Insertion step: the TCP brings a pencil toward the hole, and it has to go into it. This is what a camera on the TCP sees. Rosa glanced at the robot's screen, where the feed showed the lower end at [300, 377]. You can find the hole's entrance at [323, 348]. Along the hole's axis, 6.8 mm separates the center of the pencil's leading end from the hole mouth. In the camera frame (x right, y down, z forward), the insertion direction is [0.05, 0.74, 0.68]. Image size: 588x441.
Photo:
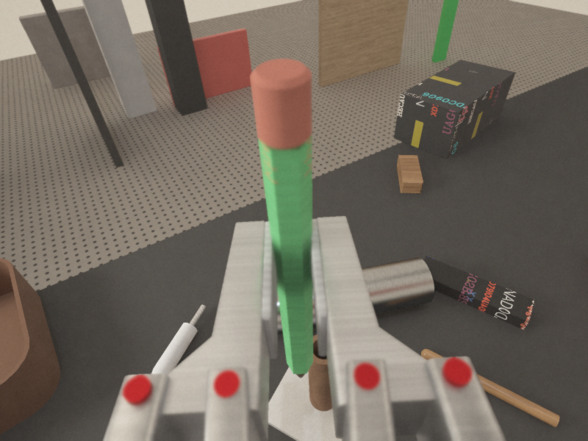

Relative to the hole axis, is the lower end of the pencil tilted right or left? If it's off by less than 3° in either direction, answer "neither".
neither

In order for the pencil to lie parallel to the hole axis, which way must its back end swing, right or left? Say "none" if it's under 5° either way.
none

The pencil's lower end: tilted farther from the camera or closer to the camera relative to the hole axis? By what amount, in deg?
Farther, 3.1°

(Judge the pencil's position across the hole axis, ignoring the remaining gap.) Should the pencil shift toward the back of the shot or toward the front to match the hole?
Toward the back

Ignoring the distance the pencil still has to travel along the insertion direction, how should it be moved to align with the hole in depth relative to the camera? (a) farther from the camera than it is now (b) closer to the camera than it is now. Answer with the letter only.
a
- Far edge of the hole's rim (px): [323, 337]
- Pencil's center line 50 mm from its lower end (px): [296, 317]
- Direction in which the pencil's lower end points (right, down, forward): [0.04, 0.70, 0.71]
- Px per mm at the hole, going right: 2.1
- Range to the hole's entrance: 18.2 cm
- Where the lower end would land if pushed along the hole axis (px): [301, 384]
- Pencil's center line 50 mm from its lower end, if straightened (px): [295, 310]
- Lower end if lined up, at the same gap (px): [323, 341]
